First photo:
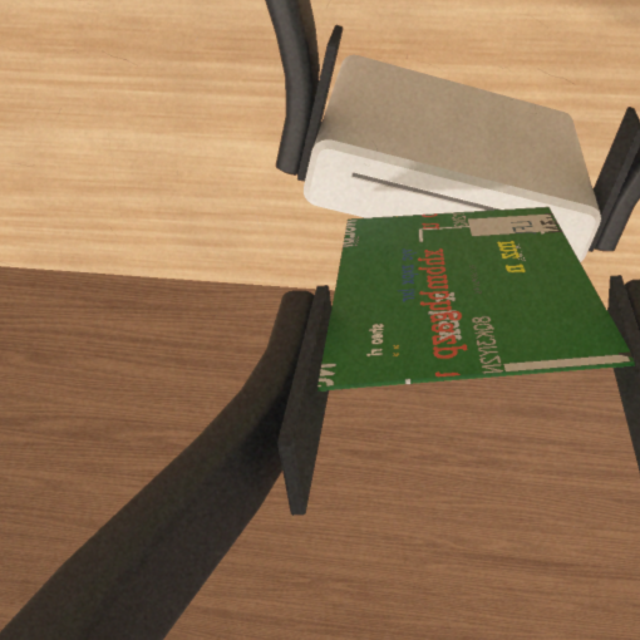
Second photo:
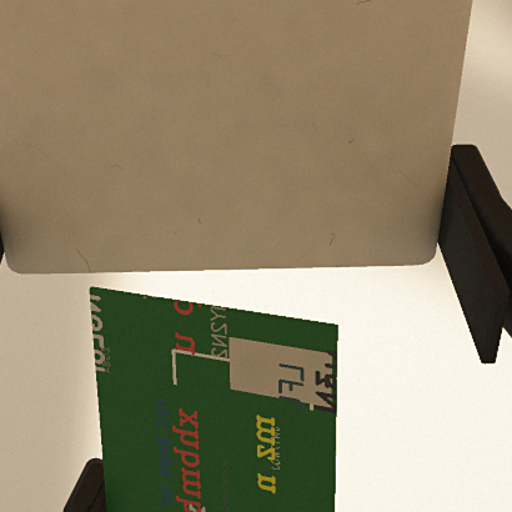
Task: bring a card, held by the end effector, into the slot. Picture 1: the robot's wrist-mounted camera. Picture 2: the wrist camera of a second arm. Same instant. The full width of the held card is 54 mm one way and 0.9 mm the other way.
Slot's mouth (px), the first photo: (447,198)
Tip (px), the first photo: (449,214)
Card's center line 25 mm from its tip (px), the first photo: (455,247)
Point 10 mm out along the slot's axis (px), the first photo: (446,216)
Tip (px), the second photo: (208,305)
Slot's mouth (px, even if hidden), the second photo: (206,249)
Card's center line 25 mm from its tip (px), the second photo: (211,406)
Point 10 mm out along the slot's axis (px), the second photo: (207,285)
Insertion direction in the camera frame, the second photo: [-0.01, -0.87, -0.49]
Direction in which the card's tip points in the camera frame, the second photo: [-0.02, -0.96, -0.28]
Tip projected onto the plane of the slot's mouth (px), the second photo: (206,258)
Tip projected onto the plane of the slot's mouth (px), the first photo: (449,190)

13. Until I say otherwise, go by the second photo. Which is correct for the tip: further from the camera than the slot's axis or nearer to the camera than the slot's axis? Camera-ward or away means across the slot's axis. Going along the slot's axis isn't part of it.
Nearer

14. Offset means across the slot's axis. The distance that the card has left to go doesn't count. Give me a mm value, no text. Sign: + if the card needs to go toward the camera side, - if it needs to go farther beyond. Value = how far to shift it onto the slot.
-3

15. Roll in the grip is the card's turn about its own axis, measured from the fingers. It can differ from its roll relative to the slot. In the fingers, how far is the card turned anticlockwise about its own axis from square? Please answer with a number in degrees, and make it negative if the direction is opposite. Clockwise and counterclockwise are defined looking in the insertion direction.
0

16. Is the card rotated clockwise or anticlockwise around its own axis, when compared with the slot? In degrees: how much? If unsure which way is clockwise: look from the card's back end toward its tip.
18° anticlockwise

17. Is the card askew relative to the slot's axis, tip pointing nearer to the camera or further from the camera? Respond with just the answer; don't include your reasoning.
Further

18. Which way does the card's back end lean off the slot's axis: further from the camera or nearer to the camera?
Nearer
